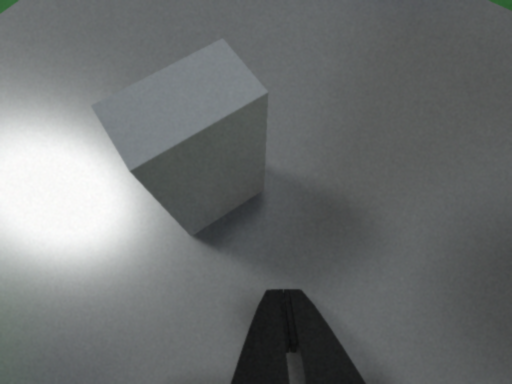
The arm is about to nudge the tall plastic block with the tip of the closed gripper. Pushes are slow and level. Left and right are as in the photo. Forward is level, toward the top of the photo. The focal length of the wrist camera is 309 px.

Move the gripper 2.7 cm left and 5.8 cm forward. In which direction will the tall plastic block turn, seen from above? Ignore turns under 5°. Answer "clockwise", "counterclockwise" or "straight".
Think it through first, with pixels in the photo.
The push goes from [283, 292] to [222, 162].
In the photo, it goes mostly up.
The center of mass is at [203, 160]. Projected to the push's height, it's at [214, 188].
The push's line passes right of the center of mass.
Pushing up, right of the center of mass, turns it counterclockwise.
Answer: counterclockwise
